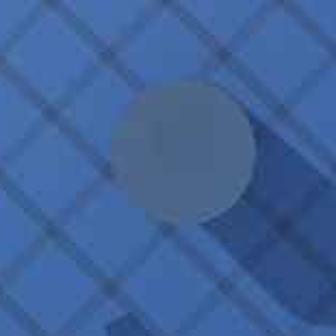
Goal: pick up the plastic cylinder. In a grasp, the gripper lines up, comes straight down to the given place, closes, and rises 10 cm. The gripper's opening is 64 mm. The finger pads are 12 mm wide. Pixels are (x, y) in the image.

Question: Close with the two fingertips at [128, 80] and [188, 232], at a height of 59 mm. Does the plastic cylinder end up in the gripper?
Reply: Yes.
